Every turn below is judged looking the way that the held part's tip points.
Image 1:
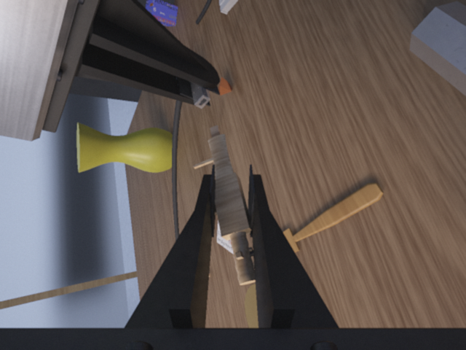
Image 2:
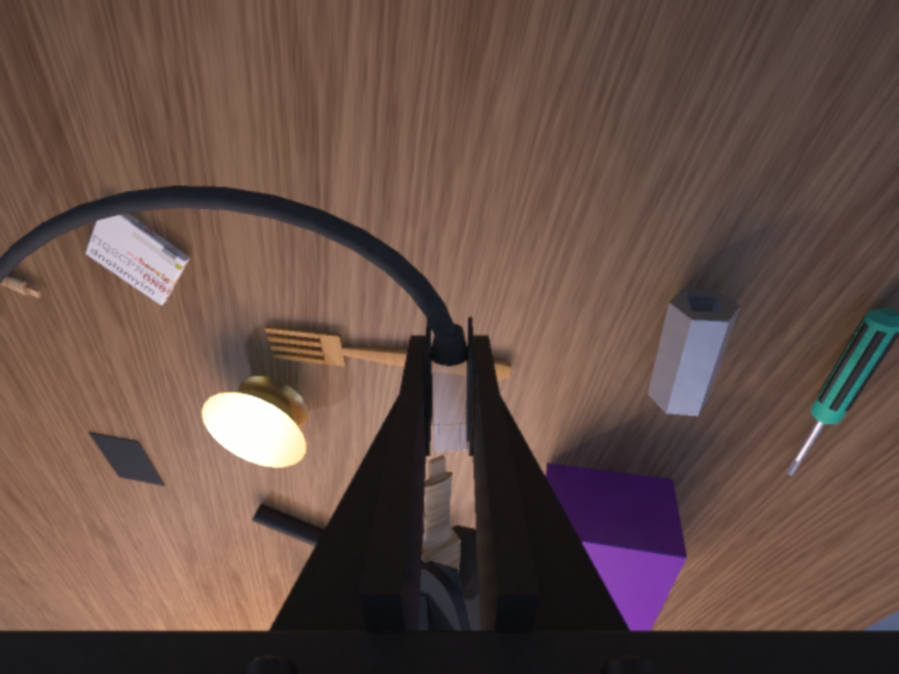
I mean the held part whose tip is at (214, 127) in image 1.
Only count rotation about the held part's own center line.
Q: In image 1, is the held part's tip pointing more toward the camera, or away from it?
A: away
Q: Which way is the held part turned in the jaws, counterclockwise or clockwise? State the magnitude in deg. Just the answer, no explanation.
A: counterclockwise, 20 deg
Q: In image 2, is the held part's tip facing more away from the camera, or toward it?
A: toward
